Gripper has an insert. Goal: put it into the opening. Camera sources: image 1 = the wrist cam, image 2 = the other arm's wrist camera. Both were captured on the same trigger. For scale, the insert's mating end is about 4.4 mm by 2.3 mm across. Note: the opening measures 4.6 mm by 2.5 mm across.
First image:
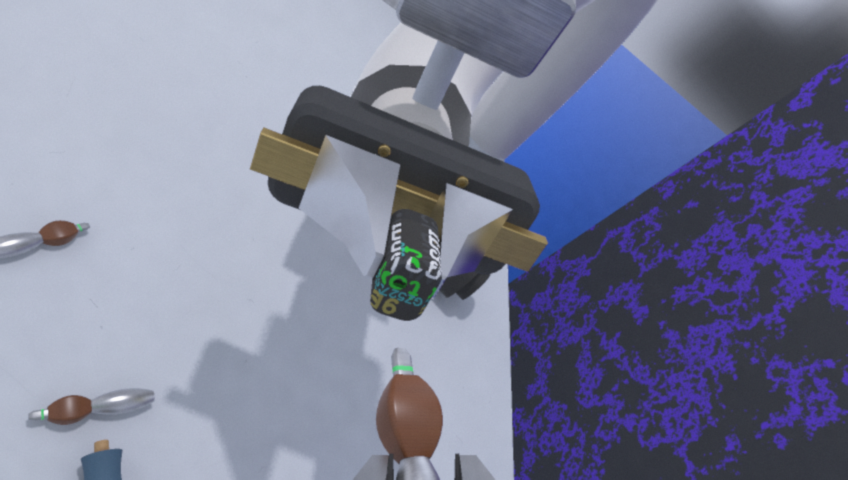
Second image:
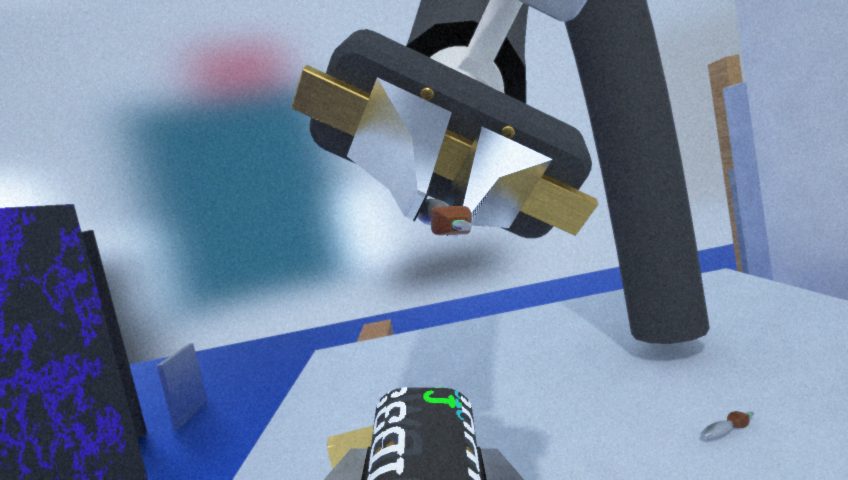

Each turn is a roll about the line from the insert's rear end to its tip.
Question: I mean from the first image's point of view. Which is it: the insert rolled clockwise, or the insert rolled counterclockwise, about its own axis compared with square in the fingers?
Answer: clockwise
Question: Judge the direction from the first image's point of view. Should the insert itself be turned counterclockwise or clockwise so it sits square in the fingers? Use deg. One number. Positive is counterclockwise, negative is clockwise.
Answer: 24
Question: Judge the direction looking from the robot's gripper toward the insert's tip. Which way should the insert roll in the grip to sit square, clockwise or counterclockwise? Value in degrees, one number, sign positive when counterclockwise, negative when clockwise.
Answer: 24
